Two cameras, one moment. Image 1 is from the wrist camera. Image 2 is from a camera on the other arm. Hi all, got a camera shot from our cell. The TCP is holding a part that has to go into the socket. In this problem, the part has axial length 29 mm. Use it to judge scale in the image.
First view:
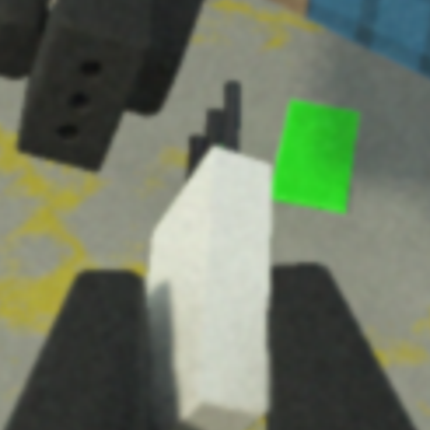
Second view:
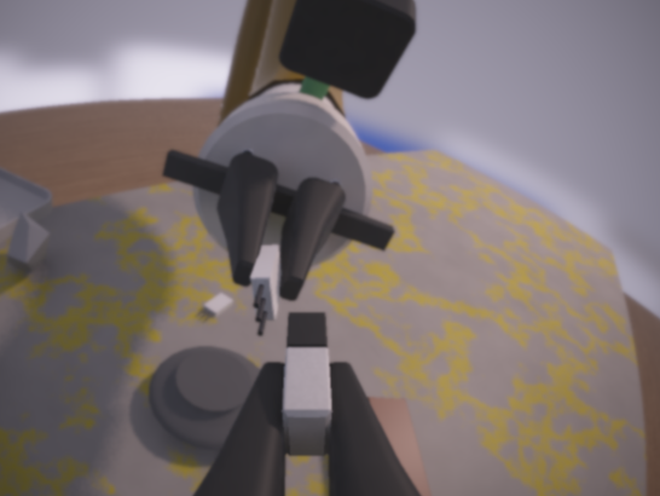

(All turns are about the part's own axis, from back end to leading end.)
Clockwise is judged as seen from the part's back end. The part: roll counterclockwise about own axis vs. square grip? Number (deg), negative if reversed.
-25

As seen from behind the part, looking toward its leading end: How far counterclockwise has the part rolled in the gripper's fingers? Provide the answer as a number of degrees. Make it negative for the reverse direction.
-25

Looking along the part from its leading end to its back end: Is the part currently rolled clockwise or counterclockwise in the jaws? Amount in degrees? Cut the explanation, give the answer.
counterclockwise, 25°

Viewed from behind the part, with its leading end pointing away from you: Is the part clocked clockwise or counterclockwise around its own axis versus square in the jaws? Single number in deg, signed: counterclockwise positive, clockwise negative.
-25
